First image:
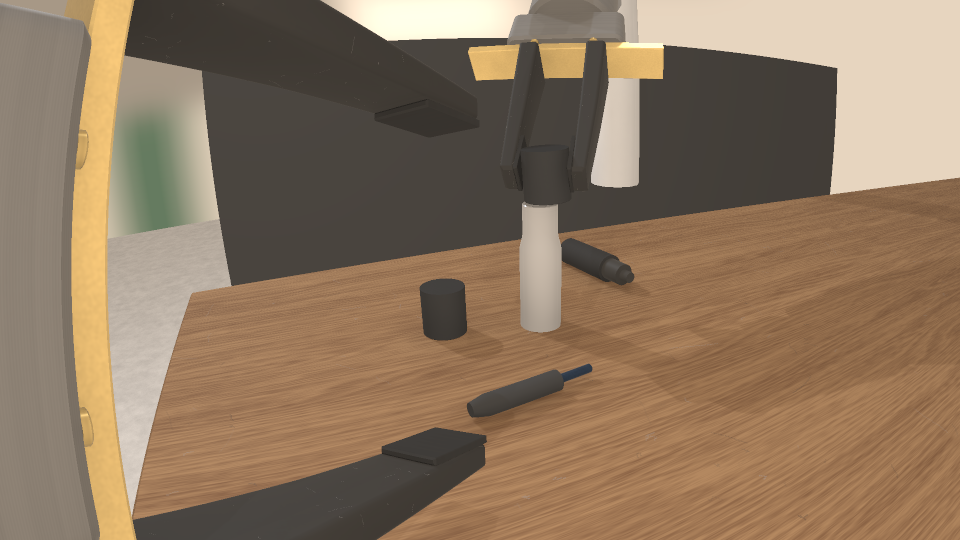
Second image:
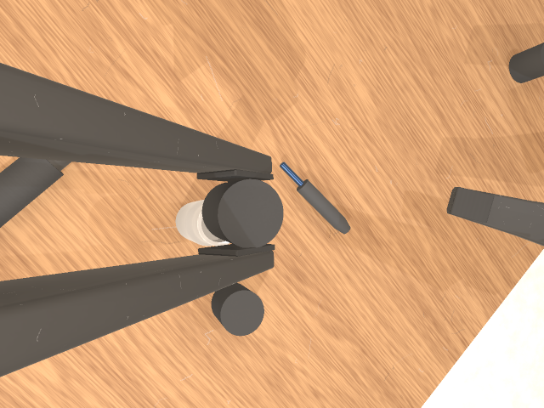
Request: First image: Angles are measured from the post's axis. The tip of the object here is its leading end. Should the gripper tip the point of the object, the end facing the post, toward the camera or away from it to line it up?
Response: Toward the camera

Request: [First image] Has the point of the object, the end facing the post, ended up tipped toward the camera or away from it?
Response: Away from it

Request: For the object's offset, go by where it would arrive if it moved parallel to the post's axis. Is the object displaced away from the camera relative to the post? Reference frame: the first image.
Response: No

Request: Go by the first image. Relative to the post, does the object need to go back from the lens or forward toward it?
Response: Back from the lens, 4.7 mm.

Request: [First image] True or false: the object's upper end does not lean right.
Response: true

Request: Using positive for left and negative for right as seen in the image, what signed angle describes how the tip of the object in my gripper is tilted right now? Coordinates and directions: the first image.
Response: -3°

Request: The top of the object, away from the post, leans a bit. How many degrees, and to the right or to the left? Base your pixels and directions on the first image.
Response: 3° to the left

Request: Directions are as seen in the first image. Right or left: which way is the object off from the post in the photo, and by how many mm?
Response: Right, 4.0 mm

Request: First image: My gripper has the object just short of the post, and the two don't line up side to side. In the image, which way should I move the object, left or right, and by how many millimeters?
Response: Left, 4.0 mm

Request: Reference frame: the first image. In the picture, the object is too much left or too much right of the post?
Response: Too much right
